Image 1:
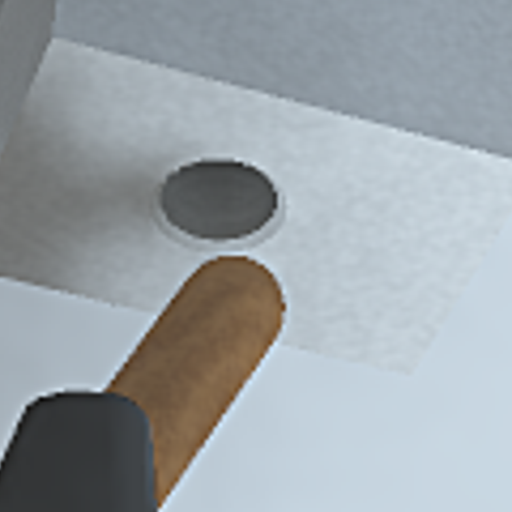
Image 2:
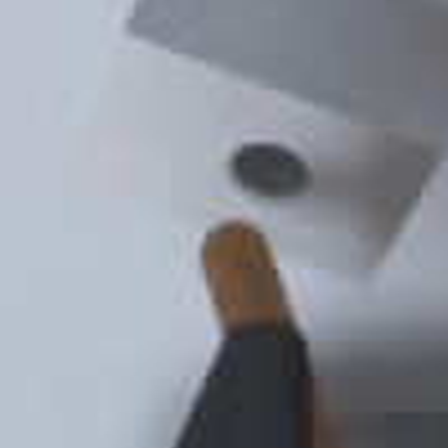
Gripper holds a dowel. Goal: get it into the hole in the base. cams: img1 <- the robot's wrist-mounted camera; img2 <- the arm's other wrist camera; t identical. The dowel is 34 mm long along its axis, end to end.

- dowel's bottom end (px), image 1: x=256, y=274
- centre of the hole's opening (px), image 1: x=218, y=207
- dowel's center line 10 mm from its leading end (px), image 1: x=164, y=403
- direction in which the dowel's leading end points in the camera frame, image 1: [0.42, -0.52, 0.74]
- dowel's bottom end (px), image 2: x=226, y=230
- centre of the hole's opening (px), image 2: x=267, y=174
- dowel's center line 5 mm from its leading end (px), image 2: x=241, y=274
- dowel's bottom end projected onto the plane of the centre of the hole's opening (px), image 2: x=242, y=179
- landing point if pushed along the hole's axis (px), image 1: x=258, y=195
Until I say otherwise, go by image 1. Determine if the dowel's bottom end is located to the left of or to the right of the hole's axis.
right
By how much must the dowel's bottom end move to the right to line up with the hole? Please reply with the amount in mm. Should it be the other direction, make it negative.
-2
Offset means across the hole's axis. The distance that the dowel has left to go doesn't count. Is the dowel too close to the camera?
Yes.
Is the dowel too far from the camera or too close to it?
Too close to the camera, by 1 mm.
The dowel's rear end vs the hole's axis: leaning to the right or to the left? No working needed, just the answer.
left
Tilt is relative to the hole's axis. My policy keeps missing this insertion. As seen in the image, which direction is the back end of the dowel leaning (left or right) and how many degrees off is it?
Left, 27 degrees
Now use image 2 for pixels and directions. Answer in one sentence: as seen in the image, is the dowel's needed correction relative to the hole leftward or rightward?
Its needed correction is rightward.
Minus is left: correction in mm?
2 mm
